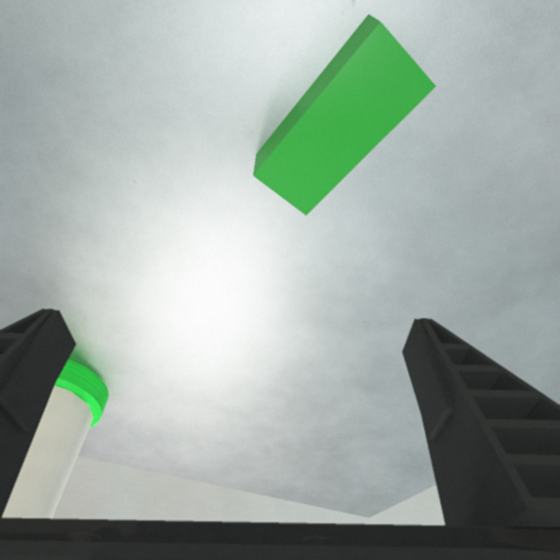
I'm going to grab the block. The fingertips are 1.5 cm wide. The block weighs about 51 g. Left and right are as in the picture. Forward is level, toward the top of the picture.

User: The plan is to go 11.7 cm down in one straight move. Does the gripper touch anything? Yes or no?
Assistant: Yes
